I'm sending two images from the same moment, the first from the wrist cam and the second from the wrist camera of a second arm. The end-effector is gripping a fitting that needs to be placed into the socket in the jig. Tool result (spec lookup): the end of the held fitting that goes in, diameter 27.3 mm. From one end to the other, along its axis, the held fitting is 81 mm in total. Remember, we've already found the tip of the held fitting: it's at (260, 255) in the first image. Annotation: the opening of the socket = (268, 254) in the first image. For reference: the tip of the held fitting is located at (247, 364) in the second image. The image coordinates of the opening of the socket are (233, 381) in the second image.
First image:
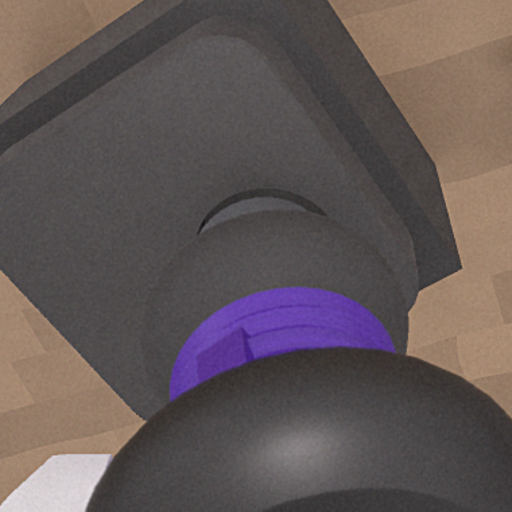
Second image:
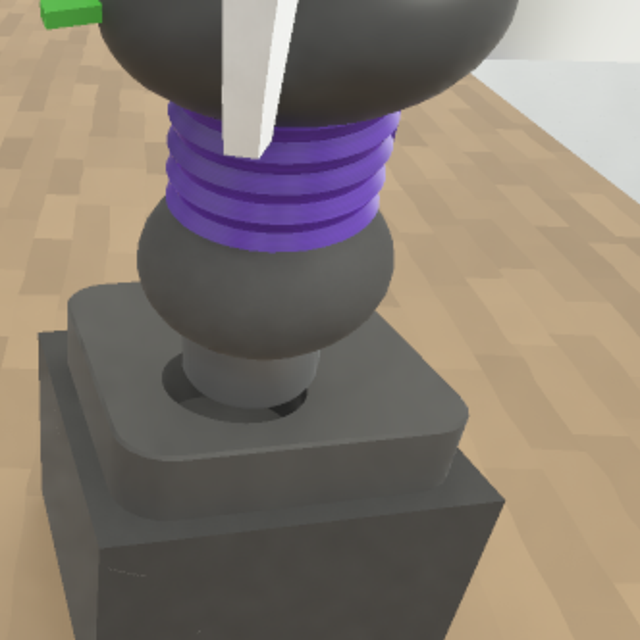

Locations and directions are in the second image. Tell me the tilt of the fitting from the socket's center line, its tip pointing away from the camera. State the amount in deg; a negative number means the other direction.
10

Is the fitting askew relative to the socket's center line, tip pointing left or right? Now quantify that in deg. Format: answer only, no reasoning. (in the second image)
Right, 1 degree

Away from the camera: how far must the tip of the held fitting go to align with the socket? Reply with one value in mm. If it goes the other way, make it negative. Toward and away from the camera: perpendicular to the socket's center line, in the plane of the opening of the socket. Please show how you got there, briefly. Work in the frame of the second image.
The second image: tip at (247, 364), socket at (233, 381)
The first image: tip at (260, 255), socket at (268, 254)
Let g be the gap along the axis, d the offset away from the second image's camera, and s the offset to the right in the second image
s ≈ 2.3 mm
In the second image it looks 3.8 mm out along the axis: 0.85 g + 0.53 d = 3.8
In the first image it looks -1.5 mm across the axis (right is positive): -0.95 d - 0.31 s = -1.5
Solving: g = 4.0 mm, d = 0.8 mm
Final answer: -0.8
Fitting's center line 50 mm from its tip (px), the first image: (295, 435)
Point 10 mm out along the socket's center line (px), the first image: (264, 281)
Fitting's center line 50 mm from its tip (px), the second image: (278, 130)
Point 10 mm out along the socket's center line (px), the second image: (240, 339)
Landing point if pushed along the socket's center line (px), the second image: (245, 380)
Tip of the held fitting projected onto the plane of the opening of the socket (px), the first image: (262, 245)

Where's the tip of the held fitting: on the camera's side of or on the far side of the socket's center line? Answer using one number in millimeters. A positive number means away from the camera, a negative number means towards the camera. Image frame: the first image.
-1.9

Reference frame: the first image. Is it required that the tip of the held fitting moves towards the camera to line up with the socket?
No
